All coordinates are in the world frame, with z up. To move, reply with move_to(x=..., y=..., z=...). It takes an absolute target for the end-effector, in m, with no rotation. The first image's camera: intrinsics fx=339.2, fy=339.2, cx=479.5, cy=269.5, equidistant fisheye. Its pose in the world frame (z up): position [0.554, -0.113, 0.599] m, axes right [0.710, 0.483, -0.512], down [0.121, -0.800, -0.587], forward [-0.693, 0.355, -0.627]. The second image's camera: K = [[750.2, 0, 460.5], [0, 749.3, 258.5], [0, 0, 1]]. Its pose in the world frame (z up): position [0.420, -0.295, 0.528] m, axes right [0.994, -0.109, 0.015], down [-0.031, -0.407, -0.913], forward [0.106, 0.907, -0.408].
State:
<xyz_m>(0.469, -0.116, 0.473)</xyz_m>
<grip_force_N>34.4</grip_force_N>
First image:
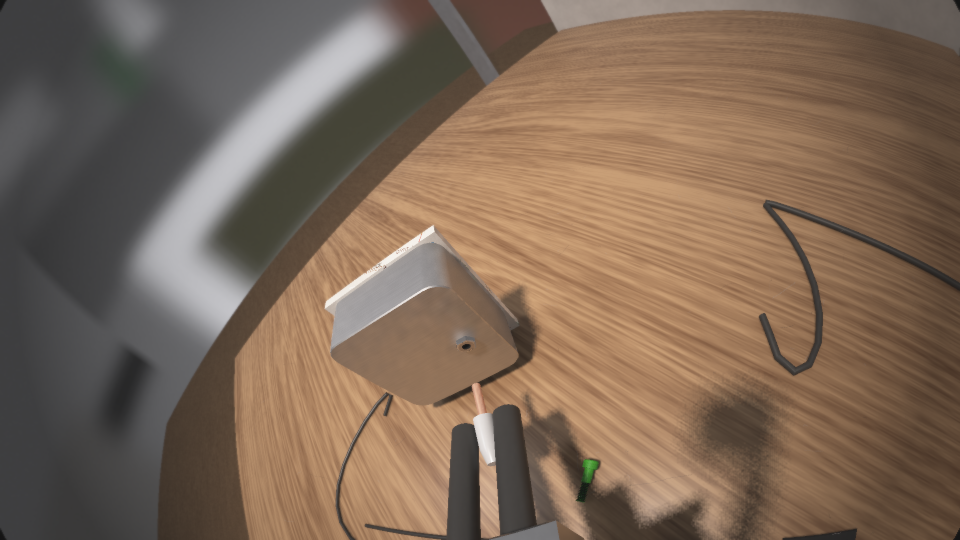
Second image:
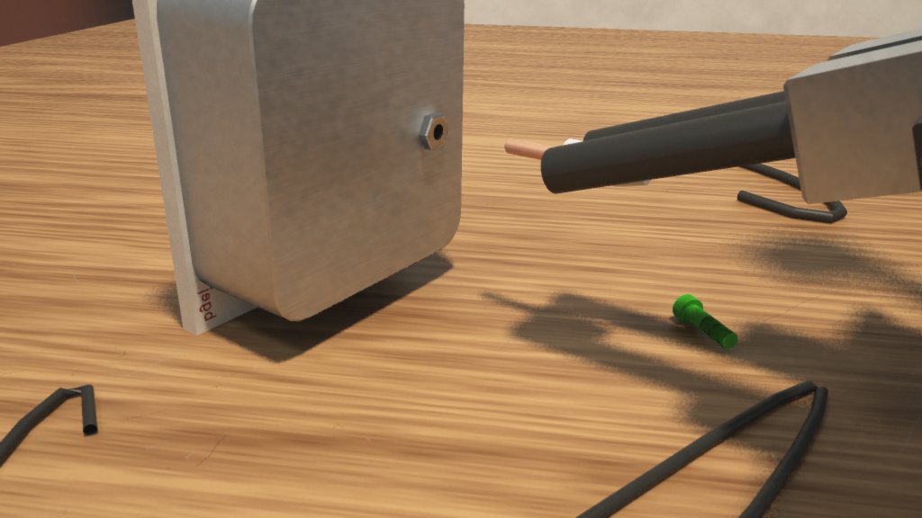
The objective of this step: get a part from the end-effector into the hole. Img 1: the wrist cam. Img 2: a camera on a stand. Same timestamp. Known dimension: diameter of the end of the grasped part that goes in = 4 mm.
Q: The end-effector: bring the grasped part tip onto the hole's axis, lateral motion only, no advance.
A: move_to(x=0.469, y=-0.116, z=0.473)
